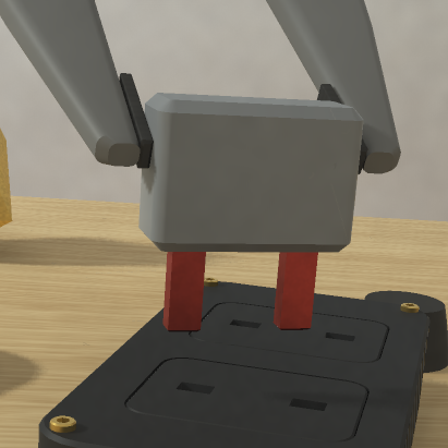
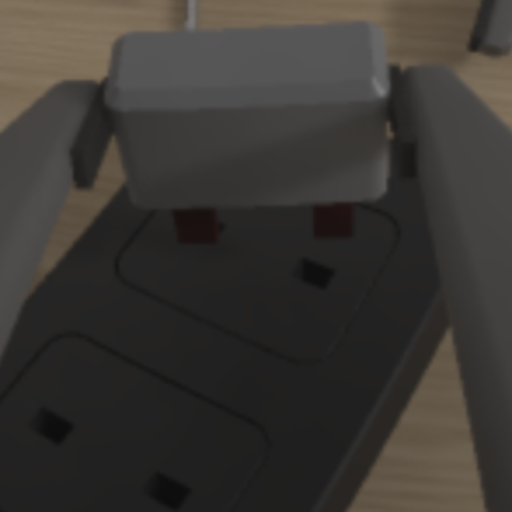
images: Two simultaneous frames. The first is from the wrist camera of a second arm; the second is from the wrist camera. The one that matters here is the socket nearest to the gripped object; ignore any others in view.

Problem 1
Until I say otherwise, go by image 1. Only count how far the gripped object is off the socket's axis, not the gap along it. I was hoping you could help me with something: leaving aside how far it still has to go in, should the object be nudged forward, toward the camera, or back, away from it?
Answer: forward
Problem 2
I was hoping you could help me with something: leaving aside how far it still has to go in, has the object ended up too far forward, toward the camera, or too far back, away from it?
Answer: back
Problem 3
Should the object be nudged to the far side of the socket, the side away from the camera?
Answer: No
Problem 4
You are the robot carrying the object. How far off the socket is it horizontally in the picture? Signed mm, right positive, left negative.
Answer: -4 mm
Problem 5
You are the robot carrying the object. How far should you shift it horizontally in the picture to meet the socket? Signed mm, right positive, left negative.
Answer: +4 mm
